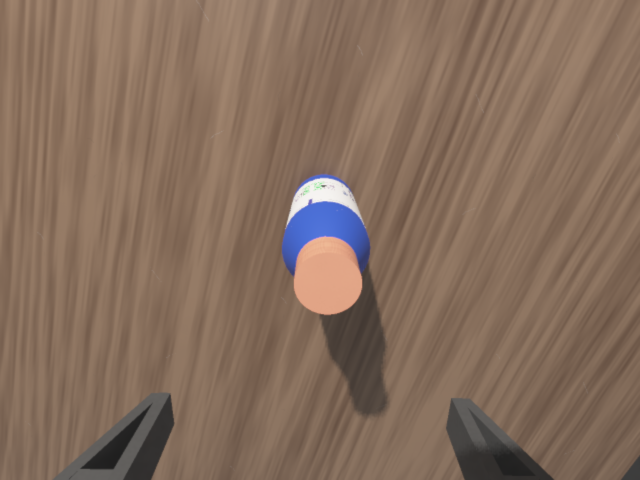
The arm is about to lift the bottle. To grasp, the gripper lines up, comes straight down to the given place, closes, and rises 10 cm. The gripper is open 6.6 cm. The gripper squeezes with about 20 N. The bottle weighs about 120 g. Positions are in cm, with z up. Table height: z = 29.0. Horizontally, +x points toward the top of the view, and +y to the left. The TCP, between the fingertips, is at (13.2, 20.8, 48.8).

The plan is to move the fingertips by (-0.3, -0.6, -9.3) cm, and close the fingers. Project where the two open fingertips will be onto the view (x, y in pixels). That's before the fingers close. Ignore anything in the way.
(255, 263) and (396, 266)

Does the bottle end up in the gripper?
Yes.
